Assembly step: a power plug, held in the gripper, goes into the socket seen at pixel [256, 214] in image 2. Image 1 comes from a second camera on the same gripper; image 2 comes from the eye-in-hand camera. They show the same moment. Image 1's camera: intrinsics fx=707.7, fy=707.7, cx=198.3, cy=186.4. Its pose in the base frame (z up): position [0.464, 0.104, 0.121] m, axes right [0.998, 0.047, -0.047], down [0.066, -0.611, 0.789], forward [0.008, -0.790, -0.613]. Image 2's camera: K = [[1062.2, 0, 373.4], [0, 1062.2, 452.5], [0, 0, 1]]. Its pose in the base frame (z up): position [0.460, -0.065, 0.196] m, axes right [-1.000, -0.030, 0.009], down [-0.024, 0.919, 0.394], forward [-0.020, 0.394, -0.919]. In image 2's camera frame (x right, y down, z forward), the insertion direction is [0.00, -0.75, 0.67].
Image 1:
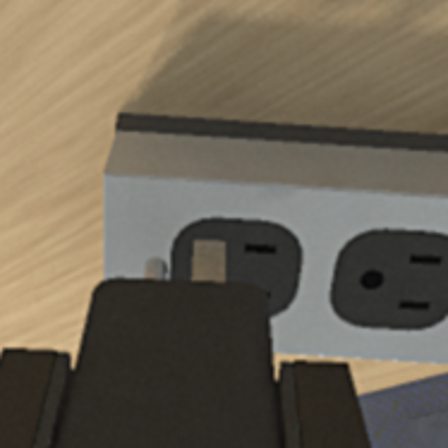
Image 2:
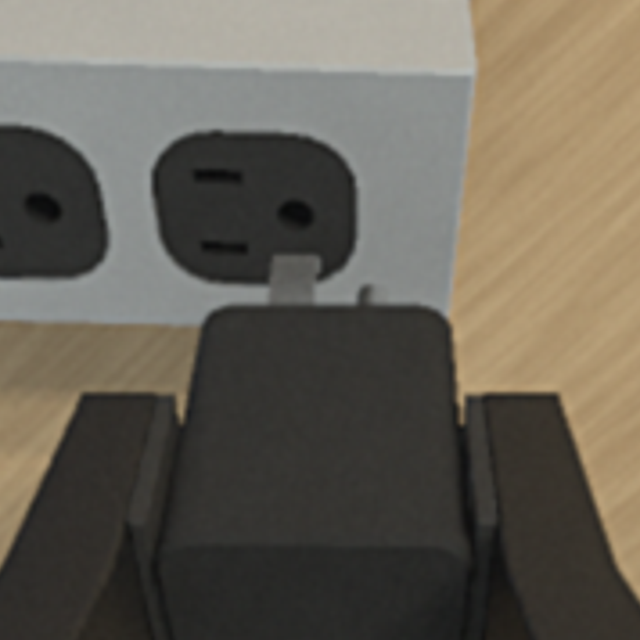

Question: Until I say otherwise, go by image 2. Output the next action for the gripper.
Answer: Tilt the power plug's back end 5° away from the camera, pivoting on its tip. Shift the power plug 12.3 mm left and 5.8 mm toward the camera. Then guide it straight in.
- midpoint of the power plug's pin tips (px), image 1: (184,265)
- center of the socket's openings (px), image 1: (235,271)
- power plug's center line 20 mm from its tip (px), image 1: (179,332)
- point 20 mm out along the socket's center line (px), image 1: (237,326)
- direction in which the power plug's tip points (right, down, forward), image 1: [0.03, -0.53, 0.85]
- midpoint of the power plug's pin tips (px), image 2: (332,294)
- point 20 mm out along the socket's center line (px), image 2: (244,302)
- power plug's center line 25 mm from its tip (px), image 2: (326,406)
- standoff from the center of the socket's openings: 9.6 mm
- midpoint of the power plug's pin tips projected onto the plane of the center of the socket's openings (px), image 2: (334,254)
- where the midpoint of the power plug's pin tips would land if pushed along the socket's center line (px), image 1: (186,242)
